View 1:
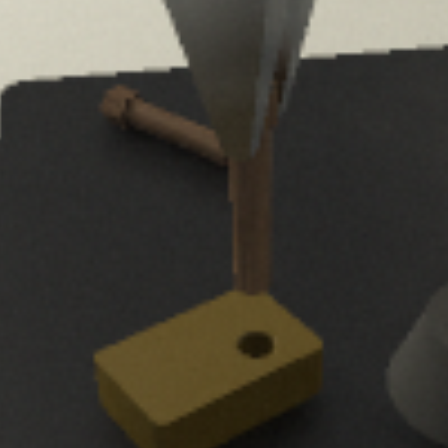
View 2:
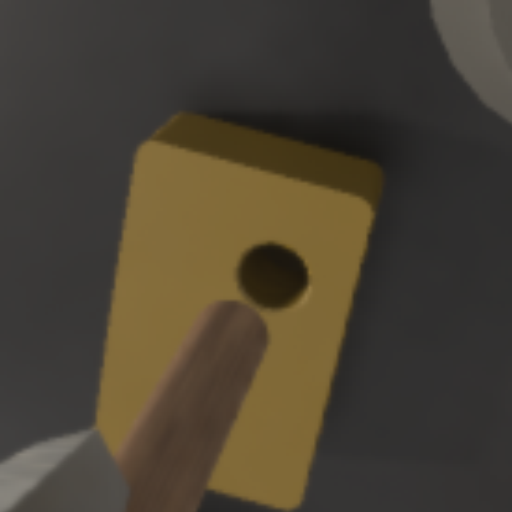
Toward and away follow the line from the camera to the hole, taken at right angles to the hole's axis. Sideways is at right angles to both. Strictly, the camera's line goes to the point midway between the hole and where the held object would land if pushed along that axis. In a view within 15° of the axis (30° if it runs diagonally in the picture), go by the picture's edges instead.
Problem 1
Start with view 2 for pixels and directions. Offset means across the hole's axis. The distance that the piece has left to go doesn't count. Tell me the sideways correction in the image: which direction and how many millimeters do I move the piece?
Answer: Right, 1.5 mm
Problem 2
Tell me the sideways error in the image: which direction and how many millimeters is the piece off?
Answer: Left, 1.5 mm
